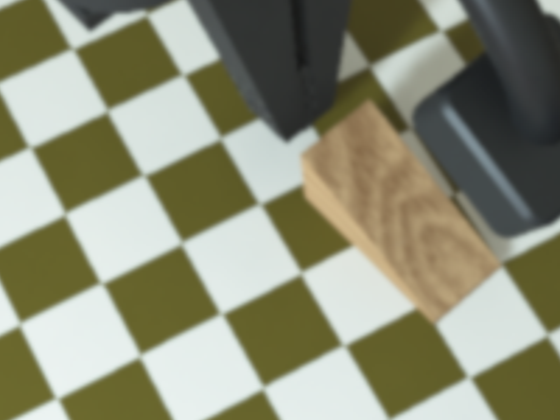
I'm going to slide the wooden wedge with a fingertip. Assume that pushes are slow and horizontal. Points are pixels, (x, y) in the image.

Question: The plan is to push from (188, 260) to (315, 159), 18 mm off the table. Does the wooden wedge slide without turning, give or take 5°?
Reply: No.

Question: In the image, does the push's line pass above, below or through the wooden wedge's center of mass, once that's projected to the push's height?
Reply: Above it

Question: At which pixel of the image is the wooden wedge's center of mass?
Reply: (384, 201)

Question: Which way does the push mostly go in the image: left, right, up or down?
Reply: right
